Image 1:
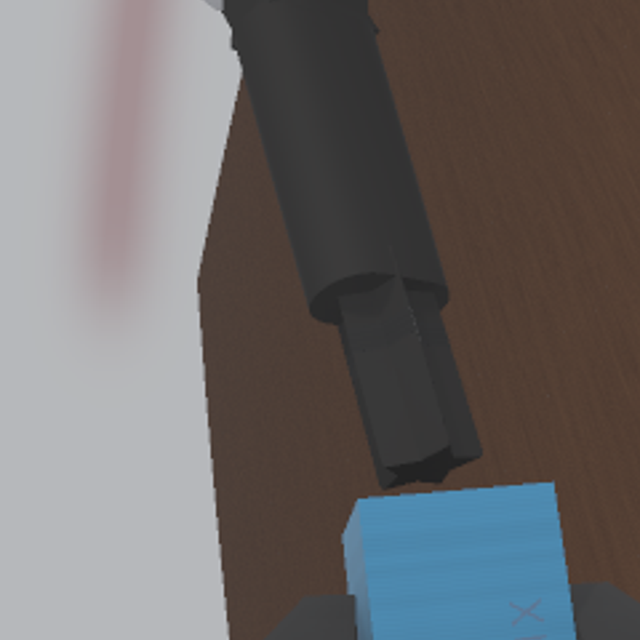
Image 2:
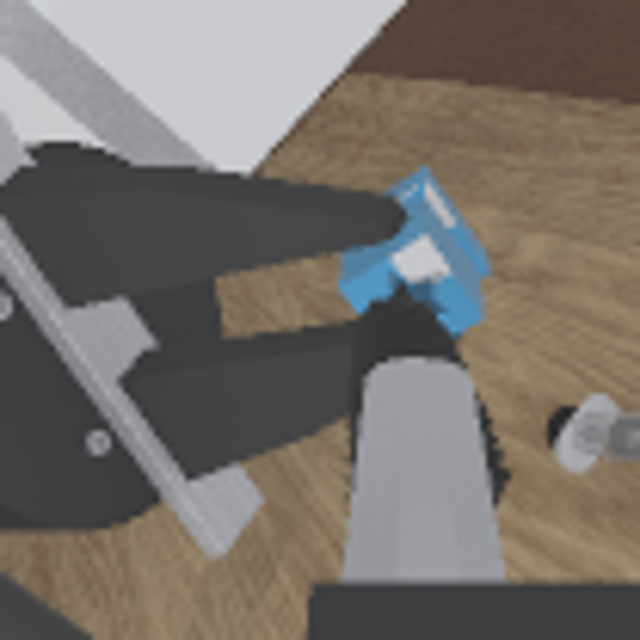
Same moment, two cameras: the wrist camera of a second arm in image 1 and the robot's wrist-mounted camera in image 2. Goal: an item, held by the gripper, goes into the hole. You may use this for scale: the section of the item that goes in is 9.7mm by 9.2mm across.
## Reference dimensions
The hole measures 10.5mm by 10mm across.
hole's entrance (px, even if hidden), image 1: [441, 510]
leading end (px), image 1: [428, 469]
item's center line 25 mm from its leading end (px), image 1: [360, 230]
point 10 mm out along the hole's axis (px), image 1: [427, 401]
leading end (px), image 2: [399, 312]
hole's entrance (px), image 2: [412, 303]
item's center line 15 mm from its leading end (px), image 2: [403, 338]
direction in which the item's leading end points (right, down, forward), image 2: [-0.07, -0.30, 0.95]
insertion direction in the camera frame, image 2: [-0.03, -0.46, 0.89]
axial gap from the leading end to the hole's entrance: 3.4 mm
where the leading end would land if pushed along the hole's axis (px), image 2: [399, 303]
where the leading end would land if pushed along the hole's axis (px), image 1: [432, 508]
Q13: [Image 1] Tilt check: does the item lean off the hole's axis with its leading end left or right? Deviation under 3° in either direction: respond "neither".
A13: right
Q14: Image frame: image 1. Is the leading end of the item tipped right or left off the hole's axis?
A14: right
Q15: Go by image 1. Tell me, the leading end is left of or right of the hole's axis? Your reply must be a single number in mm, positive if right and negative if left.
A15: -0.7
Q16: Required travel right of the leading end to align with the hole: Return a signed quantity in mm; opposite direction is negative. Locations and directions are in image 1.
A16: +0.7
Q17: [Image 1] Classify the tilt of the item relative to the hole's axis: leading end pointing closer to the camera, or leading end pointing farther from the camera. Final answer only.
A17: closer
